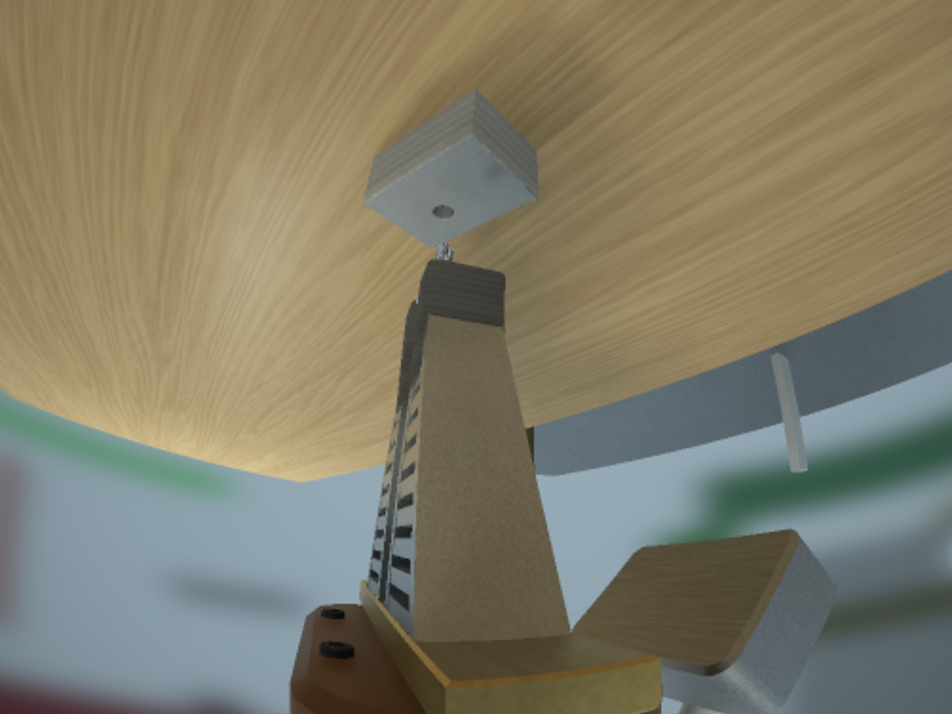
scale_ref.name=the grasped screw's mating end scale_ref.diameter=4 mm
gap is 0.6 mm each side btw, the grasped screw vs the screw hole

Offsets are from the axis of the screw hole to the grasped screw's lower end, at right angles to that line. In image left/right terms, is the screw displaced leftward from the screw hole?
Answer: No
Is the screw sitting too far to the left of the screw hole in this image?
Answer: No
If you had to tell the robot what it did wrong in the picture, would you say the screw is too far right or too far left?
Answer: I'd say it's too far right.
